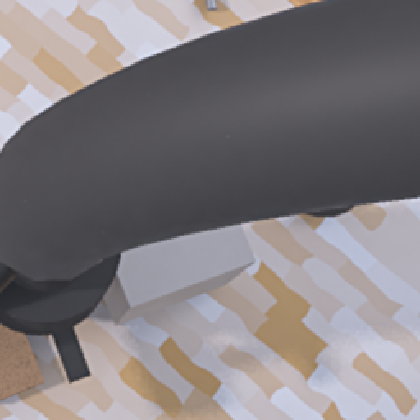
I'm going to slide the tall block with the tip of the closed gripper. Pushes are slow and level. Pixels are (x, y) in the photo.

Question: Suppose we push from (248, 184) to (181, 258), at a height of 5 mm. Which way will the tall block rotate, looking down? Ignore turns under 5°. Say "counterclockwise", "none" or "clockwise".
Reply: none
